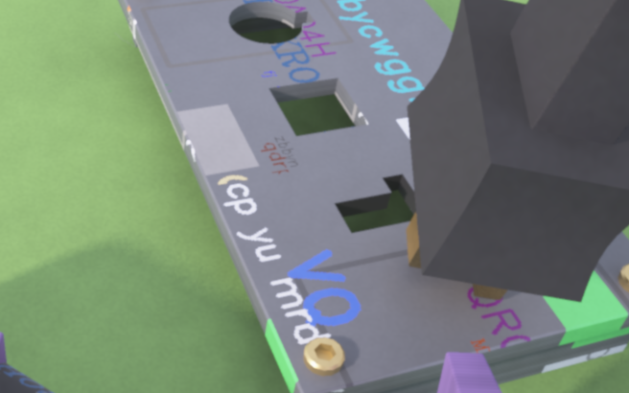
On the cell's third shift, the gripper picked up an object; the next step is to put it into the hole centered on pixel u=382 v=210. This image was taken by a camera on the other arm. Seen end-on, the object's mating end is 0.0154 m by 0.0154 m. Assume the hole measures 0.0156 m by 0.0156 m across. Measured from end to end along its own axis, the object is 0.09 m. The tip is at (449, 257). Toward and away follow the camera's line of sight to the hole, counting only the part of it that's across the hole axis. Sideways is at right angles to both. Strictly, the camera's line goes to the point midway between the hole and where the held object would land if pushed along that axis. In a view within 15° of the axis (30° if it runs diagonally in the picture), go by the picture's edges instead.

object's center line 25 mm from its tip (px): (514, 156)
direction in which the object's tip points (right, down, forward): [-0.20, 0.62, 0.76]
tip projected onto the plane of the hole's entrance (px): (447, 263)

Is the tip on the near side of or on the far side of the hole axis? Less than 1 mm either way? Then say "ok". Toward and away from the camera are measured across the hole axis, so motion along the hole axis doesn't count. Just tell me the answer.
near side

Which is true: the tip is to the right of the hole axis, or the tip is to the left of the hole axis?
right

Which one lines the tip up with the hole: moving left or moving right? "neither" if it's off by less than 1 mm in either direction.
left

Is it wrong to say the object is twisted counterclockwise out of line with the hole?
Yes

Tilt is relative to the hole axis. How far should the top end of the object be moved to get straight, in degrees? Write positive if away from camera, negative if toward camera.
+2.3°

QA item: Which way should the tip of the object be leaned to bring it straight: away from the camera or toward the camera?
The tip should be leaned 2.3° toward the camera.

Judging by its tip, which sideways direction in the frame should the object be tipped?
Right
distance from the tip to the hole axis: 15.5 mm
